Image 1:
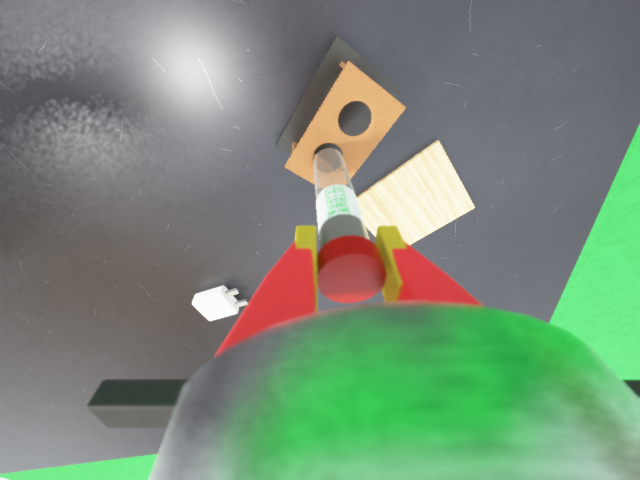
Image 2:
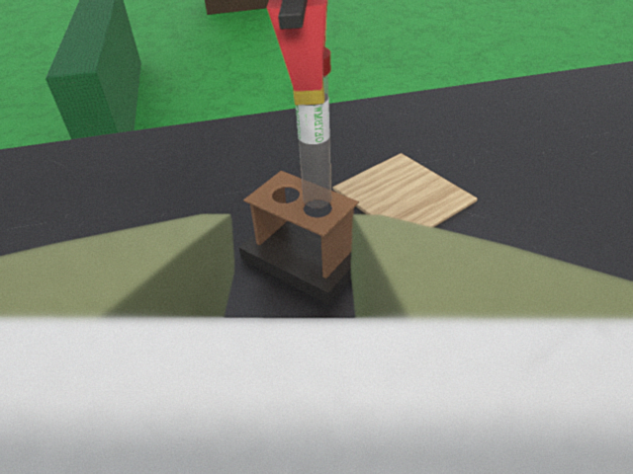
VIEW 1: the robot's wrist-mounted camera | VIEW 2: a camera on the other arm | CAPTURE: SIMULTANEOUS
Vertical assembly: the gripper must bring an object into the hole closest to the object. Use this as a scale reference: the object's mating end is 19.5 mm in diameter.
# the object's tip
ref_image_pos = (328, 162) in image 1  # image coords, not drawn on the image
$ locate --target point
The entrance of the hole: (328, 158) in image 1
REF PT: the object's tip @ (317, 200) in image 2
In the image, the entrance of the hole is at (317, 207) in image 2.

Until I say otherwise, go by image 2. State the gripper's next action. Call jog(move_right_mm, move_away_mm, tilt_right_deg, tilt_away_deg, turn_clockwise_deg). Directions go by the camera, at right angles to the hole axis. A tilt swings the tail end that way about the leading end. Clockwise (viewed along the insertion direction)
jog(-0.1, 0.2, 0, 0, 0)
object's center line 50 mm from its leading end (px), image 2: (314, 136)
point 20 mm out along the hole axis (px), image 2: (316, 184)
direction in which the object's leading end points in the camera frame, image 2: [0.04, 0.73, 0.68]
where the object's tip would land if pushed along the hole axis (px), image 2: (317, 207)
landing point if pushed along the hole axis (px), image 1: (327, 158)
